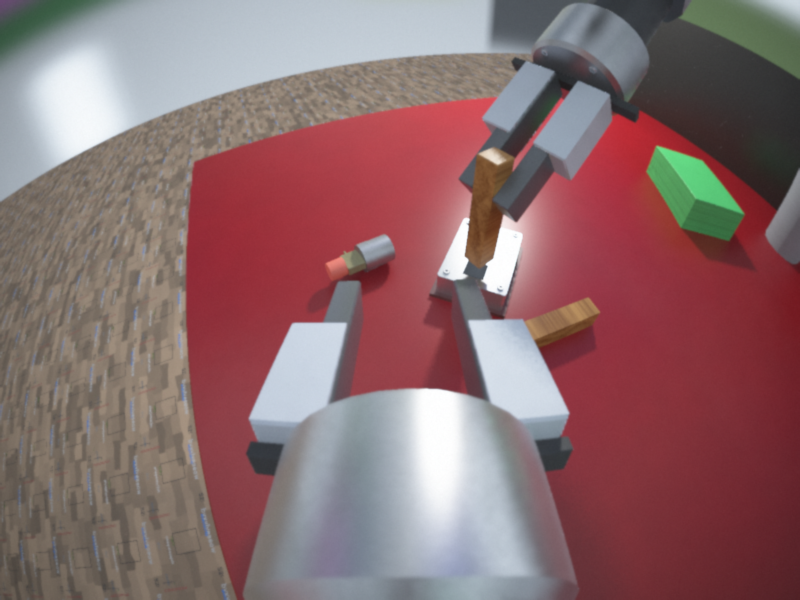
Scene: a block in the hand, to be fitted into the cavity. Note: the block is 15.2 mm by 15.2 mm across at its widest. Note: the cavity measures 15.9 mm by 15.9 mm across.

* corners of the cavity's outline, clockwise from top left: (468, 259), (488, 265), (483, 280), (462, 273)
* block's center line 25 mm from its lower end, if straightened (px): (483, 230)
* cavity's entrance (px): (475, 269)

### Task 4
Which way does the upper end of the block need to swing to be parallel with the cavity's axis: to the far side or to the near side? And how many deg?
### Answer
2 degrees to the far side
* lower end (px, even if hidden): (478, 258)
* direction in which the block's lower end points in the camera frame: [0.03, 0.61, 0.79]
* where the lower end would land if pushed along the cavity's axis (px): (476, 268)

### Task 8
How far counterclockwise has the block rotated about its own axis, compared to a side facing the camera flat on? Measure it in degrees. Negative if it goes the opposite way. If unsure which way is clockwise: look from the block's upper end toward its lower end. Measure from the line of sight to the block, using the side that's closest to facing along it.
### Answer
-36
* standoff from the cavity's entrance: 10 mm
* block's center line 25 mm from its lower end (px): (483, 231)
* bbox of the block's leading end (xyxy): [464, 248, 492, 268]

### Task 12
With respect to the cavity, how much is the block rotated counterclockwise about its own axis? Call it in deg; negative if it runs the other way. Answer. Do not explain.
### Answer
-29
